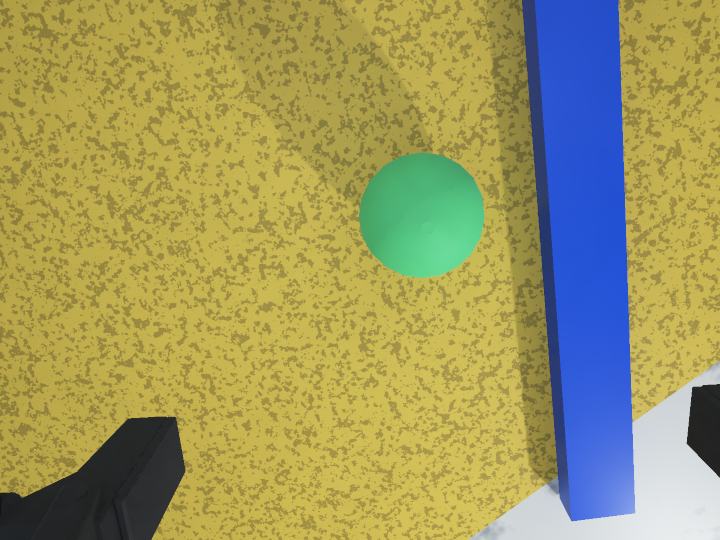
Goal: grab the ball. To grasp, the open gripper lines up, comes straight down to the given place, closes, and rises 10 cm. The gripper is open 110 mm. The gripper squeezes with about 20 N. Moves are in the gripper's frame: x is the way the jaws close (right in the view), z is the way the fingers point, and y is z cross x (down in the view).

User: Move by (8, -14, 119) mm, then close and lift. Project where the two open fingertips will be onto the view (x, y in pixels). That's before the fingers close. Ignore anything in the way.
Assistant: (284, 251) and (548, 234)

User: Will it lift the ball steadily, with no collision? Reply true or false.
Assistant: true

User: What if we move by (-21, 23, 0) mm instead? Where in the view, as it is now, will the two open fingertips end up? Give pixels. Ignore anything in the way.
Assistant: (106, 534) and (583, 509)

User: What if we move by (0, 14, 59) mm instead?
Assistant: (245, 378) and (581, 358)

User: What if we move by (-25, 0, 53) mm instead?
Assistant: (155, 351) and (508, 329)

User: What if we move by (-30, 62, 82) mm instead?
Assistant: (196, 468) and (477, 452)

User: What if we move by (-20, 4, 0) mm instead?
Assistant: (94, 465) and (592, 437)

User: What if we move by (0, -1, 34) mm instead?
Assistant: (219, 370) and (619, 345)

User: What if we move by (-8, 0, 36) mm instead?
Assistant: (195, 372) and (588, 349)
